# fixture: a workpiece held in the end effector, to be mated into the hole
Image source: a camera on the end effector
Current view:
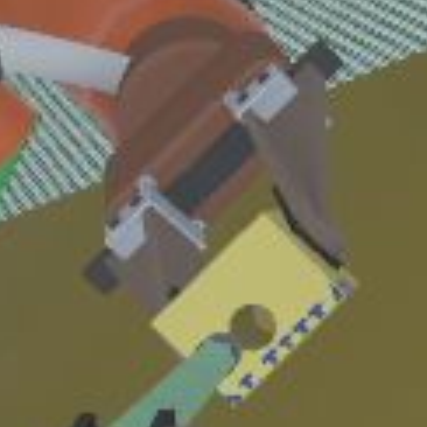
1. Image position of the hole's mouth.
(252, 327)

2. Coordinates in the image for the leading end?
(222, 351)

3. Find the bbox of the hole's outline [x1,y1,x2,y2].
[229, 304, 276, 350]

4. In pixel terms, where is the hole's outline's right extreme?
(276, 327)

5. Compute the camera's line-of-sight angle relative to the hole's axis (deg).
10.5°

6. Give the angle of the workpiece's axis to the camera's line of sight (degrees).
9.6°

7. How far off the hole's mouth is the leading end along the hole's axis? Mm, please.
Can't tell exactly from nearly end-on: roughly 26 to 53 mm. A look from the side would help.

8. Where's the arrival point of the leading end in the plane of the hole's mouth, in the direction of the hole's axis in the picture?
(248, 332)

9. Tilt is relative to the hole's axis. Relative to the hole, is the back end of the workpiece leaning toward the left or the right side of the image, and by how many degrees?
Toward the right side, 3.2 degrees

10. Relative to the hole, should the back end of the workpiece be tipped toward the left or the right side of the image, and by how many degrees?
Toward the left side, 3.2 degrees

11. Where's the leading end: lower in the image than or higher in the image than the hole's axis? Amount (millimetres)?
lower, 1 mm
